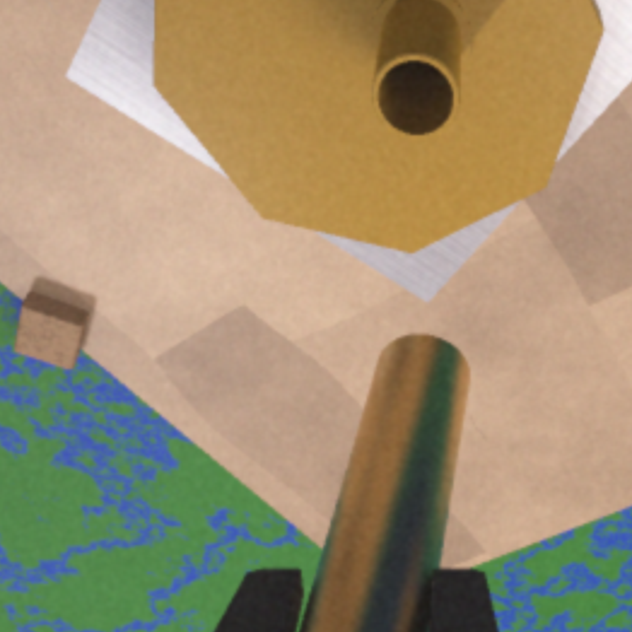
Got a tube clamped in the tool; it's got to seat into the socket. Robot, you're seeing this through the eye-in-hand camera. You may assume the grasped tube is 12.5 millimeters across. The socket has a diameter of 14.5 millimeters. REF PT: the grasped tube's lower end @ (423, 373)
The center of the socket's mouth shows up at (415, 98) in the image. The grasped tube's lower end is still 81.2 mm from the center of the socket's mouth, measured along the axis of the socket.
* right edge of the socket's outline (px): (453, 102)
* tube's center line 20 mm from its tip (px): (400, 475)
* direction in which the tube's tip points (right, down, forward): [0.10, -0.69, 0.72]
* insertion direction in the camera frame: [0.00, -0.75, 0.66]
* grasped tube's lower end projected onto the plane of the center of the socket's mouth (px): (438, 89)
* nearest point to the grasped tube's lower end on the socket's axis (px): (391, 384)
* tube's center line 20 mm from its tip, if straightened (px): (417, 486)
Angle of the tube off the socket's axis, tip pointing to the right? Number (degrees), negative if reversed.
6
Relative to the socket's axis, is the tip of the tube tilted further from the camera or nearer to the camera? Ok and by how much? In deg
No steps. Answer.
further, 4°
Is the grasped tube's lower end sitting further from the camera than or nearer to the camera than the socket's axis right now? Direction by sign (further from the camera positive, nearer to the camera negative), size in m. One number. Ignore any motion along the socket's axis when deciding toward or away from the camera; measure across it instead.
-0.0022
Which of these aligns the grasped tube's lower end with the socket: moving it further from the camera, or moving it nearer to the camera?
further
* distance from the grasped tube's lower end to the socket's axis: 0.0047 m
